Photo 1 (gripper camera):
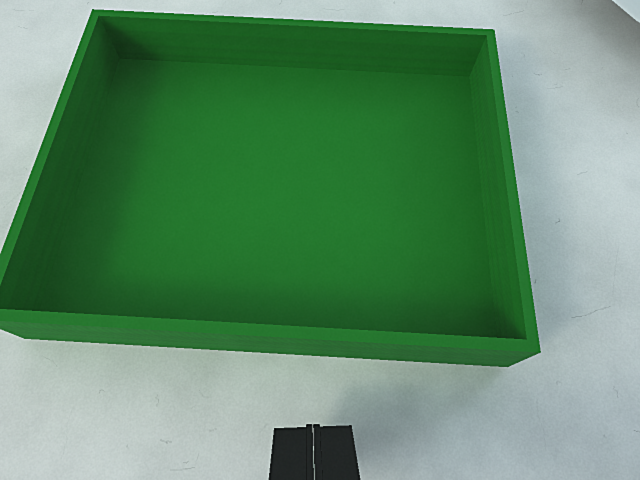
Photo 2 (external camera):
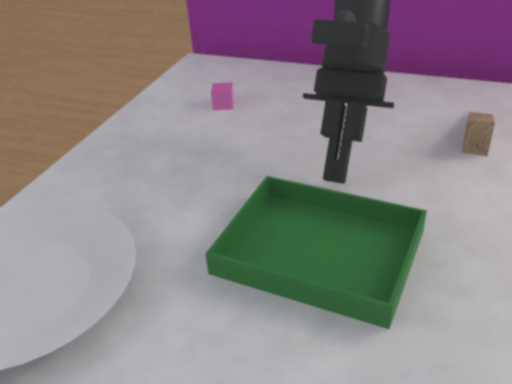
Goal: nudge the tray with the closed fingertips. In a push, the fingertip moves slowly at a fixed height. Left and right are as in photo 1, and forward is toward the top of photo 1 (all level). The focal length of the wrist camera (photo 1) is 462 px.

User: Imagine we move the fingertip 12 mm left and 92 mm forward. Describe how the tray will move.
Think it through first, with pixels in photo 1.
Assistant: The push goes from (313, 453) to (286, 202).
In photo 1, it goes mostly up.
The center of mass is at (280, 178). Projected to the push's height, it's at (279, 170).
The push's line passes through the center of mass.
Pushing up, through the center of mass, slides it with almost no turn.
Answer: It slides along with almost no turn.

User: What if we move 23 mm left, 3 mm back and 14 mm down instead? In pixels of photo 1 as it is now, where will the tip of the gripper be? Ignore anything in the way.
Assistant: (248, 462)

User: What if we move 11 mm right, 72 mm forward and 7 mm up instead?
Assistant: (344, 242)

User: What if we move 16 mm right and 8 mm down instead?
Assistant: (361, 453)

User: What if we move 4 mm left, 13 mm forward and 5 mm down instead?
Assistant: (303, 412)
